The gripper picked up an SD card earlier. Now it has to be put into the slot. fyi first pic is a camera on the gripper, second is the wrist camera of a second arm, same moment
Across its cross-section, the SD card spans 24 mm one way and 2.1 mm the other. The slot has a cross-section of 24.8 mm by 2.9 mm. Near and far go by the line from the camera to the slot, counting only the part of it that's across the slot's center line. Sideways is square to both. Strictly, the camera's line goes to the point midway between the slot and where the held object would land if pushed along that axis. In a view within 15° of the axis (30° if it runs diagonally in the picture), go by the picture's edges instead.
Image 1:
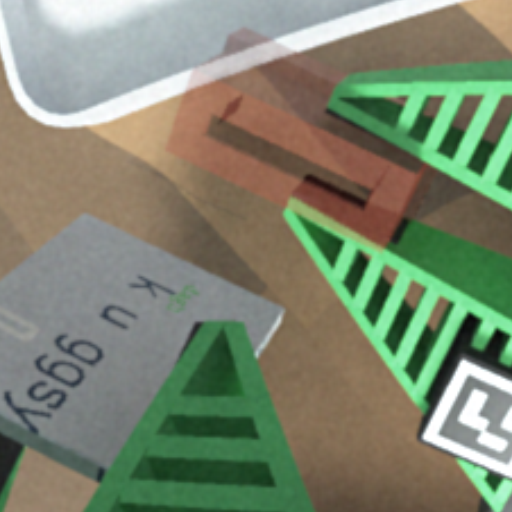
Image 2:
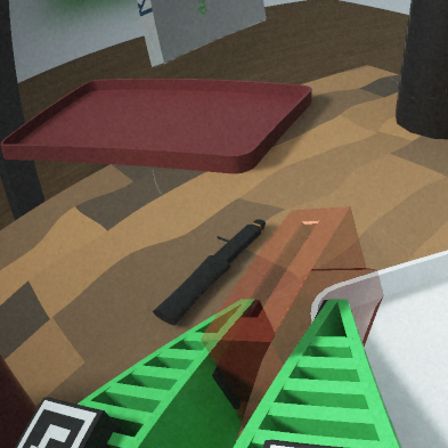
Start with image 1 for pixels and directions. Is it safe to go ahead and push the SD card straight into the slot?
Yes. It's lined up and straight, so push it straight in.
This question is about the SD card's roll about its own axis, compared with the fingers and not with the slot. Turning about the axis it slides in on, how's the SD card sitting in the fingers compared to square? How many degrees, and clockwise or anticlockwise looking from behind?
28 degrees clockwise
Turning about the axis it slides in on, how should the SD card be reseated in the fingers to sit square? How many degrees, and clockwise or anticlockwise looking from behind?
28 degrees anticlockwise
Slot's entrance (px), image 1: [286, 161]
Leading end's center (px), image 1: [180, 267]
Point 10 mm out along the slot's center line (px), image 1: [261, 184]
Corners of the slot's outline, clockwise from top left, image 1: [211, 115], [370, 190], [362, 208], [204, 133]
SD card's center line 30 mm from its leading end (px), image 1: [39, 424]
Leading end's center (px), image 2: [216, 39]
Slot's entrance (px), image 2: [281, 263]
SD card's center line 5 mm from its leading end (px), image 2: [209, 4]
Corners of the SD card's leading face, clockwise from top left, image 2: [152, 68], [255, 23], [266, 20], [164, 64]
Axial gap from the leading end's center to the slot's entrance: 36.1 mm
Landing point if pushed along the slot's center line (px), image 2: [281, 263]
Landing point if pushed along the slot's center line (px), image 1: [286, 162]
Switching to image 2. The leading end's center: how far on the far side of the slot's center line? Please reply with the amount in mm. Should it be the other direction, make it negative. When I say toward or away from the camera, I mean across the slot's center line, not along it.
0.0
